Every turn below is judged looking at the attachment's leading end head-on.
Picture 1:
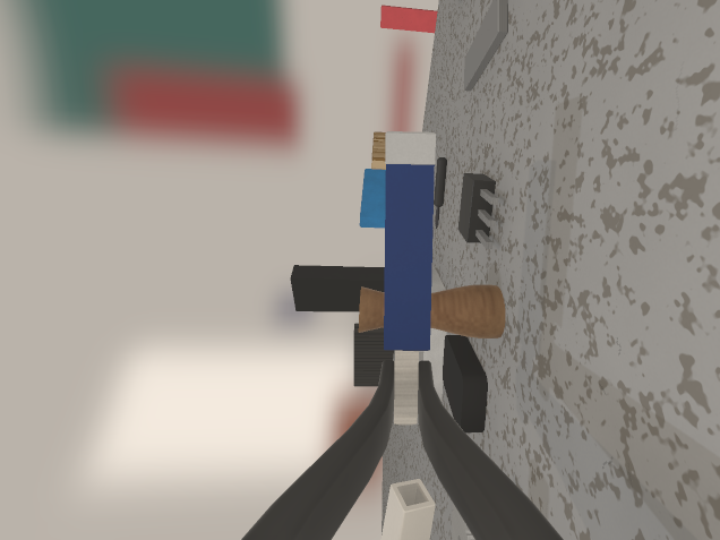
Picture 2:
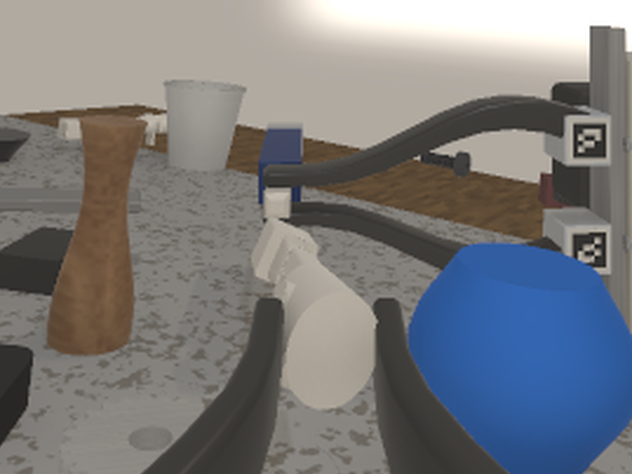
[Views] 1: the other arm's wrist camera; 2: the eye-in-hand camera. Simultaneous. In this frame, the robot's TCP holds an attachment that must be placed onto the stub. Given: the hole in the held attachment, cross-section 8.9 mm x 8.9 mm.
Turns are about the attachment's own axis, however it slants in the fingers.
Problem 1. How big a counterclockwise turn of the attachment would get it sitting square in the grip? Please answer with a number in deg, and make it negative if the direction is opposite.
-23.9
